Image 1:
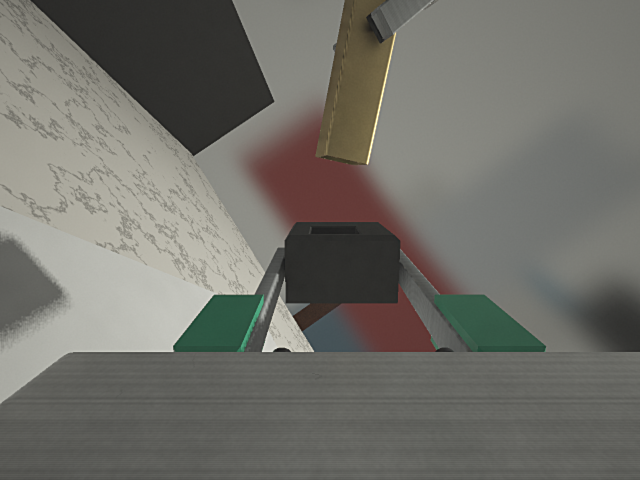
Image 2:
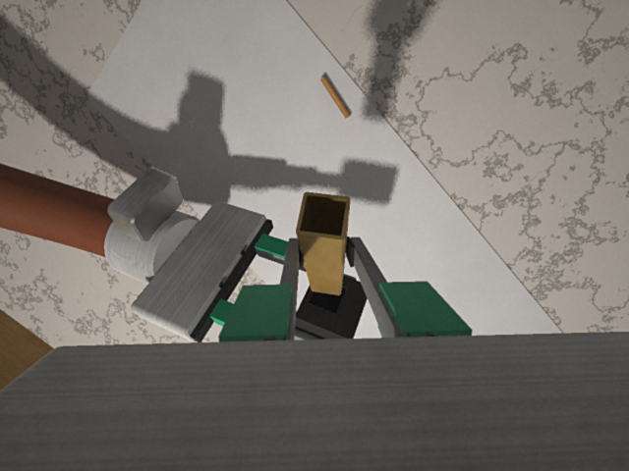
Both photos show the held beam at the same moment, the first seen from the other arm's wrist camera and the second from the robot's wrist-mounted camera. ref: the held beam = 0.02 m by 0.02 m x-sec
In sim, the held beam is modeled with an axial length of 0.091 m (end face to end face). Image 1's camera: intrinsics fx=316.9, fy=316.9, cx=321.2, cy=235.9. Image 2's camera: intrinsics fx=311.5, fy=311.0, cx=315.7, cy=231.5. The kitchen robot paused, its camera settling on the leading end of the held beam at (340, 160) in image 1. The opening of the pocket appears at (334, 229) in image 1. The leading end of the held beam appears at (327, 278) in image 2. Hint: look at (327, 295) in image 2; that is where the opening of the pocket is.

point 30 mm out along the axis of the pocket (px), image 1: (334, 163)
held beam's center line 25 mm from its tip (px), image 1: (352, 103)
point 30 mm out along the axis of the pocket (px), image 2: (328, 276)
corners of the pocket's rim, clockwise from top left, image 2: (319, 278), (346, 288), (335, 313), (308, 302)
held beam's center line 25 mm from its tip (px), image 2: (326, 266)
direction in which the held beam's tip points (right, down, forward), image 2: [0.05, 0.42, 0.90]
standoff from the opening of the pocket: 31.6 mm
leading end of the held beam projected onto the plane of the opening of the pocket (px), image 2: (326, 298)
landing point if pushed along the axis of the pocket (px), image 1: (339, 229)

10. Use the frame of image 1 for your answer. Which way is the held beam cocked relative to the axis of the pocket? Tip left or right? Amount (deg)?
11.0° left

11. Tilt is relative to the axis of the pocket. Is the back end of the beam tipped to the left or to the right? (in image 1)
right

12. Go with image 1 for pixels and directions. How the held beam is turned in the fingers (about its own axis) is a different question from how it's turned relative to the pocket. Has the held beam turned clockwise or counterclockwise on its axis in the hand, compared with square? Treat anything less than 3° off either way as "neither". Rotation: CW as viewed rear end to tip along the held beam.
clockwise

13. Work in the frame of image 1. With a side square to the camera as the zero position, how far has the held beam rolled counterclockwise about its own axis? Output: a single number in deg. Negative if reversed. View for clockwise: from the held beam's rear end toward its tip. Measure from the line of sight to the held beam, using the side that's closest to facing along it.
15.7

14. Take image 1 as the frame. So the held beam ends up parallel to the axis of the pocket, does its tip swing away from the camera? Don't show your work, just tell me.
yes

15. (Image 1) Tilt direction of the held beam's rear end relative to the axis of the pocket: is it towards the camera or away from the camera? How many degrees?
2.2° away

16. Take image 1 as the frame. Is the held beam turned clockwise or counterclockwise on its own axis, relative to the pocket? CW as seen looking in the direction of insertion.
counterclockwise

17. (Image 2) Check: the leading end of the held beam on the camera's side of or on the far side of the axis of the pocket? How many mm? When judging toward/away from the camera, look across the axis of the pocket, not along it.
2.5 mm to the camera's side

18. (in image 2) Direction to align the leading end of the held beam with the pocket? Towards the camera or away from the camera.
away
